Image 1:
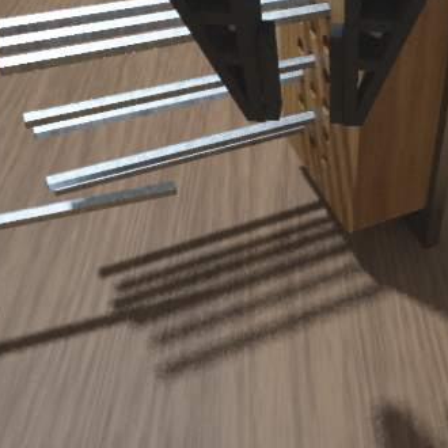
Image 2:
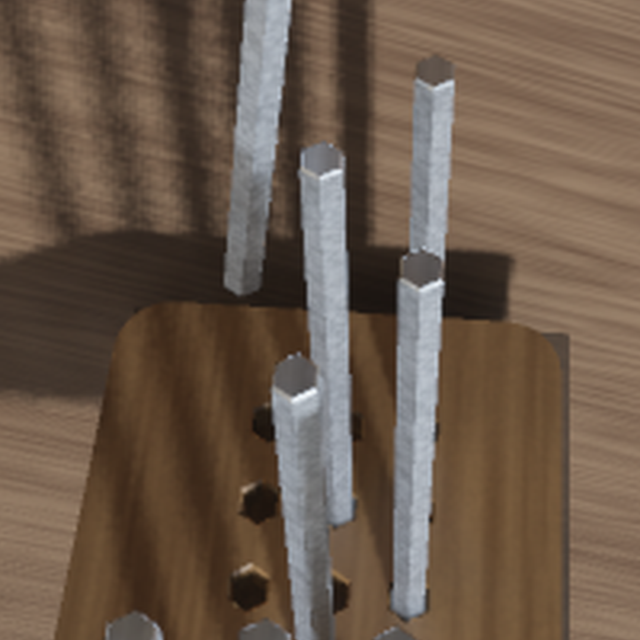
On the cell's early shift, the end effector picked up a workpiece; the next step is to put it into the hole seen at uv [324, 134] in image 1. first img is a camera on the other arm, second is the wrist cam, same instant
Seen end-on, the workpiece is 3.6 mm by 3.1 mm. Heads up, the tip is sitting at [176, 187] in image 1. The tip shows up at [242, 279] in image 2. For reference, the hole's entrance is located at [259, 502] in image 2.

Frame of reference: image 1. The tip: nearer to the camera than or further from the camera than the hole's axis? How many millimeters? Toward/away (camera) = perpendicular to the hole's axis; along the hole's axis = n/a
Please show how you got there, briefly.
Image 1: tip at [176, 187], hole at [324, 134]
Image 2: tip at [242, 279], hole at [259, 502]
Let g be the gap along the axis, d the offset away from image 1's camera, and s the offset downward in image 1
s ≈ 3.1 mm
In image 1 it looks 36.5 mm out along the axis: 0.94 g + 0.33 d = 36.5
In image 2 it looks 1.0 mm across the axis (right is positive): 0.9 d - 0.45 s = 1.0
Solving: g = 37.9 mm, d = 2.7 mm
Answer: 2.7 mm further
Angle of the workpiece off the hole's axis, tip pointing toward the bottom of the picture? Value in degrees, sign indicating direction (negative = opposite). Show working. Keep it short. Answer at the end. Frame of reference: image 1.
Tip at [176, 187]
30 mm back along its center line: [32, 215]
If it were straight, that would be at [33, 226]
The difference has a component of 10.7 px toward the top of the picture
At about 4.66 px/mm, that's 10.7 / 4.66 = 2.3 mm
Its back end leans asin(2.3 / 30) = 4° that way, so its tip points toward the bottom of the picture
Answer: 4
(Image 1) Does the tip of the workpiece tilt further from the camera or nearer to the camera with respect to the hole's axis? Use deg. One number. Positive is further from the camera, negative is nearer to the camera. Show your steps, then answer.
If it were straight, the workpiece would be seen about 85° from end-on
It's seen about 90° from end-on
Its back end leans 90 - 85 = 5° further from the camera, so its tip points nearer to the camera
Answer: -5
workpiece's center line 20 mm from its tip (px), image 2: [254, 153]
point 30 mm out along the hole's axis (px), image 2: [242, 364]
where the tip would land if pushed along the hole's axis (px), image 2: [264, 463]
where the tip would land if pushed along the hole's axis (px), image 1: [324, 146]
